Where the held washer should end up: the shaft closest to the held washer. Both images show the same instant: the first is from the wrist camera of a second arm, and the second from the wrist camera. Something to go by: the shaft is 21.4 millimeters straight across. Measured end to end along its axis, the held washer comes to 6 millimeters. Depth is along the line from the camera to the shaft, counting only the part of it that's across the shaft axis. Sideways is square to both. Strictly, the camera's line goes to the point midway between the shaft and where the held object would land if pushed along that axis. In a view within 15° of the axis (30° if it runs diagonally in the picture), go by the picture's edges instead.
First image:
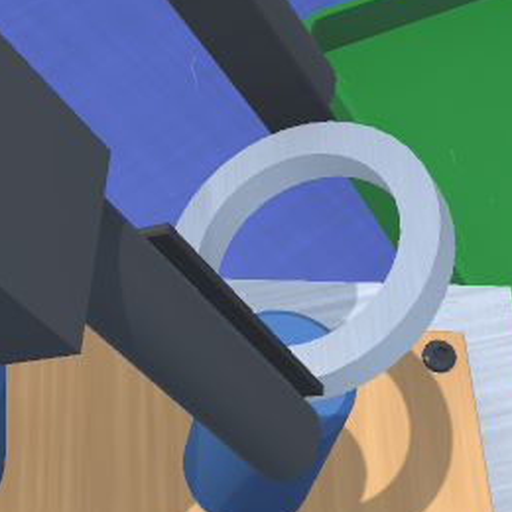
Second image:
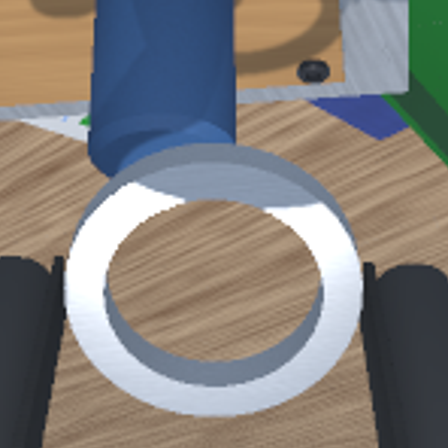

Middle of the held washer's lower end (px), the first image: [312, 268]
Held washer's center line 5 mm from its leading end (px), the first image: [297, 250]
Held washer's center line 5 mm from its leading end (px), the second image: [213, 293]
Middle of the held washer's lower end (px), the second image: [213, 273]

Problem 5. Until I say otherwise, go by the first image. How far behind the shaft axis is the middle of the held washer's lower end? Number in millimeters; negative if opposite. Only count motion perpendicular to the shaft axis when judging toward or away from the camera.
7

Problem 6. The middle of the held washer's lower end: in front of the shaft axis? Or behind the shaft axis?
Behind
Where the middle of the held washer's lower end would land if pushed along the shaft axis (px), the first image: [290, 326]
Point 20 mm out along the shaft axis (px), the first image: [311, 305]
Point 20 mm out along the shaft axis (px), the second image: [160, 292]
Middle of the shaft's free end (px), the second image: [162, 162]
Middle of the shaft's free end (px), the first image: [285, 371]

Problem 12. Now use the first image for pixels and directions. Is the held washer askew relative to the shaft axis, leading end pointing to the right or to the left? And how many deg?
Right, 32°

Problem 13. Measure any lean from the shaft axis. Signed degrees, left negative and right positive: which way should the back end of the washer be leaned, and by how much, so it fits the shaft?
+32°
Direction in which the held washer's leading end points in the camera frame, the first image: [0.50, 0.52, 0.69]
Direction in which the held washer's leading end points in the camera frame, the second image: [0.00, -0.41, 0.91]
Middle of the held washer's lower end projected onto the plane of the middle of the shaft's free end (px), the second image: [213, 164]
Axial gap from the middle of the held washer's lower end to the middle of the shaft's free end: 17 mm
